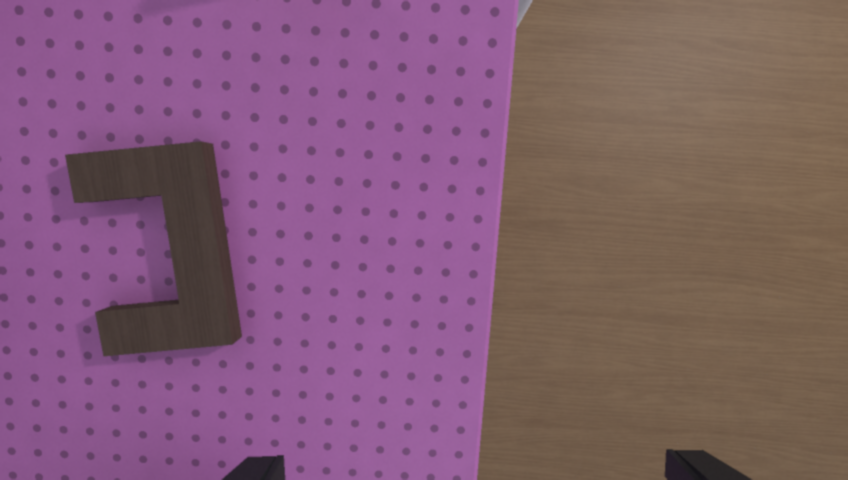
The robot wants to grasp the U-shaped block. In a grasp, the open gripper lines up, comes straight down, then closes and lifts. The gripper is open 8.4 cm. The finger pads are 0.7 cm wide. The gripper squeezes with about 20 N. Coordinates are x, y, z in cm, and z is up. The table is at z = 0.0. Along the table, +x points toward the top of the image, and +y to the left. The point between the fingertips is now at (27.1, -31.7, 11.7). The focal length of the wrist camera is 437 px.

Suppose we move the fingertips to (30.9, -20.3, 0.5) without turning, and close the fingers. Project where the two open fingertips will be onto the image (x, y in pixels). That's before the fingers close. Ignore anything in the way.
(113, 240) and (293, 237)

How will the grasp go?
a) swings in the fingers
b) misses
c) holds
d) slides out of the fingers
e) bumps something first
c

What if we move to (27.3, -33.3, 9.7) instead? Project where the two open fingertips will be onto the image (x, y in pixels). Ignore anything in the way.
(368, 413) and (683, 408)

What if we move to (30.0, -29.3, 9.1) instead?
(222, 310) and (532, 305)
